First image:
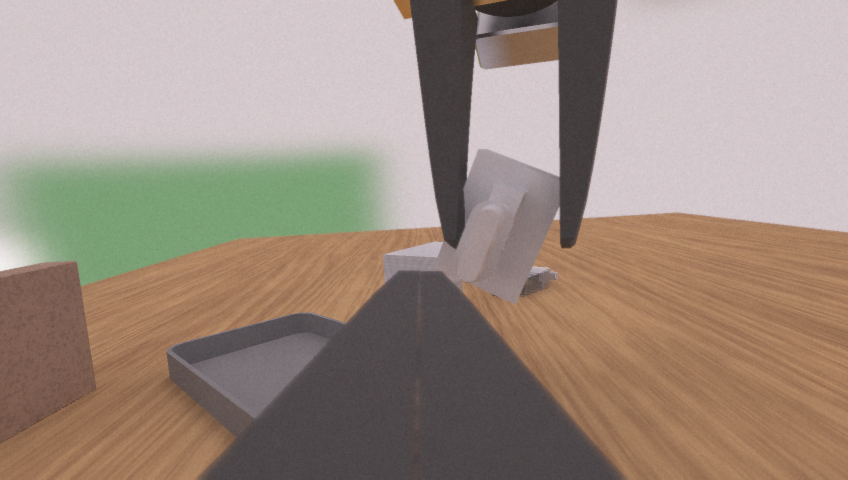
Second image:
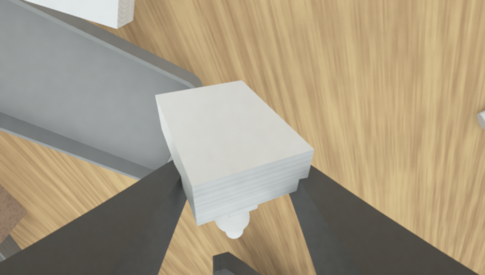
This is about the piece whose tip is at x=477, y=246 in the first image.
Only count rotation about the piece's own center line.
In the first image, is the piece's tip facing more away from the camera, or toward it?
toward
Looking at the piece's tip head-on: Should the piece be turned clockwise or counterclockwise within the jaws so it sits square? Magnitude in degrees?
counterclockwise, 25°
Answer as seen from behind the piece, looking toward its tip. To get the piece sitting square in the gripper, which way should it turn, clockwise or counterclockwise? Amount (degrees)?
clockwise, 25°
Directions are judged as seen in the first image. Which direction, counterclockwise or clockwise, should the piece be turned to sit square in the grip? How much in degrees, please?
counterclockwise, 25°
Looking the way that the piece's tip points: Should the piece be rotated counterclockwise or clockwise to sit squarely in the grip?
clockwise
